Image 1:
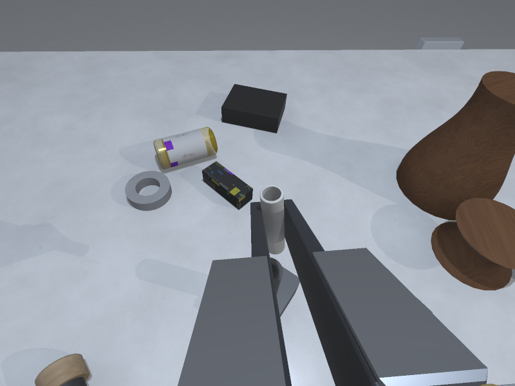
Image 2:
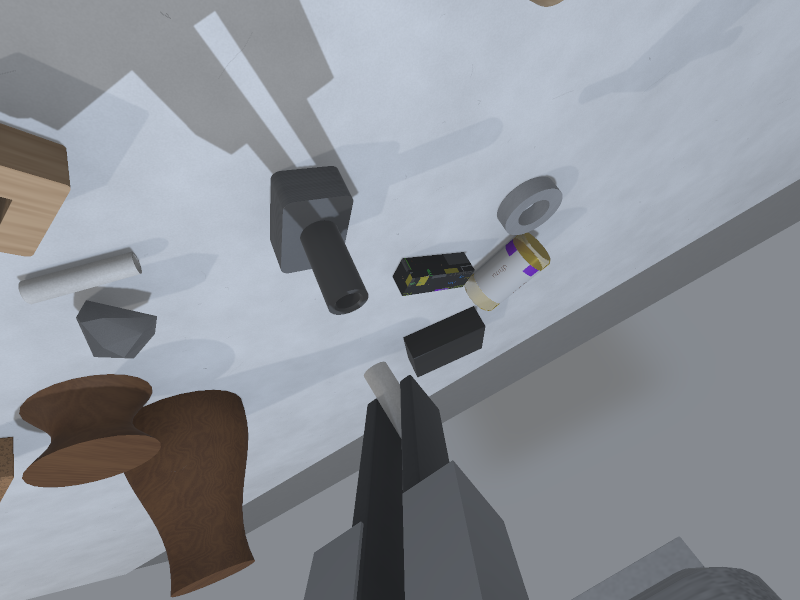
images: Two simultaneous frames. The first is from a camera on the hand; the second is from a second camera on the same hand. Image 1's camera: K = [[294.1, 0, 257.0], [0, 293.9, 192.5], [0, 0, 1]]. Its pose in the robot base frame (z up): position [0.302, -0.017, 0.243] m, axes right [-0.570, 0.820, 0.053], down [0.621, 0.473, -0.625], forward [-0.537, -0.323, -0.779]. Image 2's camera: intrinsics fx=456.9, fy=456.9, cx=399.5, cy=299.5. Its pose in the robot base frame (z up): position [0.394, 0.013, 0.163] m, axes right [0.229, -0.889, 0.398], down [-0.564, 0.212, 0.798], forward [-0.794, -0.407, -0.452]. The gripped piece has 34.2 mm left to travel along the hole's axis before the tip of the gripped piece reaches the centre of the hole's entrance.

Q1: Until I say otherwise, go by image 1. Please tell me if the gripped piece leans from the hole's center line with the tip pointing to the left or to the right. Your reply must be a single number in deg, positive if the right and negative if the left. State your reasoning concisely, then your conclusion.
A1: Tip at (275, 245)
30 mm back along its center line: (273, 214)
If it were straight, that would be at (281, 215)
The difference has a component of 8.6 px to the left
At about 2.07 px/mm, that's 8.6 / 2.07 = 4.2 mm
Its rear end leans asin(4.2 / 30) = 8° that way, so its tip points to the right
=> 8

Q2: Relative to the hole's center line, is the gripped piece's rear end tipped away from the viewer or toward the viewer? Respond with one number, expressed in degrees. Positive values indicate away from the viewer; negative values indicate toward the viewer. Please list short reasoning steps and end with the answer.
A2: Tip at (275, 245)
30 mm back along its center line: (273, 214)
If it were straight, that would be at (281, 215)
The difference has a component of 0.3 px away from the viewer
At about 1.69 px/mm, that's 0.3 / 1.69 = 0.2 mm
Its rear end leans asin(0.2 / 30) = 0° that way
=> 0

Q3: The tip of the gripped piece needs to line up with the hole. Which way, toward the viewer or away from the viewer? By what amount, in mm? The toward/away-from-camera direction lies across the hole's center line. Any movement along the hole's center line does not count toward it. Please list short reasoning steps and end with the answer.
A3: Image 1: tip at (275, 245), hole at (268, 270)
Image 2: tip at (375, 369), hole at (348, 302)
Let g be the gap along the axis, d the offset away from image 1's camera, and s the offset to the right in image 1
s ≈ 1.1 mm
In image 1 it looks 13.9 mm out along the axis: 0.41 g + 0.91 d - 0.01 s = 13.9
In image 2 it looks 29.7 mm out along the axis: 0.87 g + 0.49 d + 0.02 s = 29.7
Solving: g = 34.2 mm, d = -0.1 mm
=> away, 0.1 mm
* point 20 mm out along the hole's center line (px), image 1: (271, 256)
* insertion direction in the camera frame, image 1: [-0.05, 0.62, 0.78]
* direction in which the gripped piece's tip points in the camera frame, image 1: [0.08, 0.65, 0.76]
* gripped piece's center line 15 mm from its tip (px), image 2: (393, 400)
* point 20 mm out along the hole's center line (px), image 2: (365, 340)
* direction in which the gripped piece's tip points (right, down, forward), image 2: [-0.52, -0.74, 0.43]
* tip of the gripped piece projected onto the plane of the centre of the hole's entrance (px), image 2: (346, 303)
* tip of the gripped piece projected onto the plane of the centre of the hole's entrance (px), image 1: (270, 271)

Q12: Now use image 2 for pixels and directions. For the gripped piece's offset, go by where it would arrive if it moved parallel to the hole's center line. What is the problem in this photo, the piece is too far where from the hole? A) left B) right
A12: A

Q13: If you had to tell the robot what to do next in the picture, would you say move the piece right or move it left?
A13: I'd say move it right.
